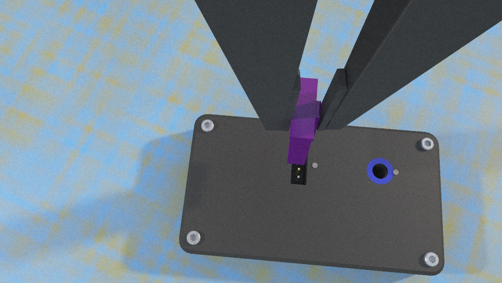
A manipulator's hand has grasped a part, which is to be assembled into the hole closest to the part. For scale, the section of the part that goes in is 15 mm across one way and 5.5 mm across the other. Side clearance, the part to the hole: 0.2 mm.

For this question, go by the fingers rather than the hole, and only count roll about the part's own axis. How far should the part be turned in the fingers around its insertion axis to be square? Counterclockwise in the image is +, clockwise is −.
7°
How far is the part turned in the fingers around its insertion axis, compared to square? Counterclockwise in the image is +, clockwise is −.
-7°
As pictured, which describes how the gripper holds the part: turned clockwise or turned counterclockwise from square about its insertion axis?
It's held turned clockwise from square.
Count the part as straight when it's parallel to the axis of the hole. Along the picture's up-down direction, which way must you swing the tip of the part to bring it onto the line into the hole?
Upward
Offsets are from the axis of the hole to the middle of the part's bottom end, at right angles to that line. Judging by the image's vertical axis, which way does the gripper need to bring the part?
Down
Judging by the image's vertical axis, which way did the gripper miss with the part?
Up
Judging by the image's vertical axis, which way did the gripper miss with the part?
Up
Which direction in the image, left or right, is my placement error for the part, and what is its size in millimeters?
Left, 3.0 mm
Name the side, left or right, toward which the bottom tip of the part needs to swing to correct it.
left
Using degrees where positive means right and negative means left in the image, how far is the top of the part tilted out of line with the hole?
-3°
